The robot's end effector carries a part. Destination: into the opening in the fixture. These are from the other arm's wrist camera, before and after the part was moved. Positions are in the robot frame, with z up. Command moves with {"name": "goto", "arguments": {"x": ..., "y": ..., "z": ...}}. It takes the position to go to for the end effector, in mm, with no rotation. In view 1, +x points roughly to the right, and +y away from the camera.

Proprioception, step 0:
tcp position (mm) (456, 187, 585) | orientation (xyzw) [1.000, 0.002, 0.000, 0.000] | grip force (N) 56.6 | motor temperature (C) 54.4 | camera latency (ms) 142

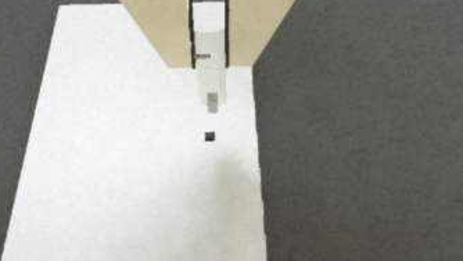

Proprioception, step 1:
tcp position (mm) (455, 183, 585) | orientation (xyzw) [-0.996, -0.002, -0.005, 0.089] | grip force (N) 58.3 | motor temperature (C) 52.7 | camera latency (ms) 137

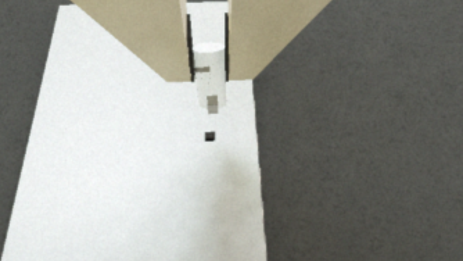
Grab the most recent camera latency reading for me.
137 ms
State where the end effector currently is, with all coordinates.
(455, 183, 585)
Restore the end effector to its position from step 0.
{"name": "goto", "arguments": {"x": 456, "y": 187, "z": 585}}
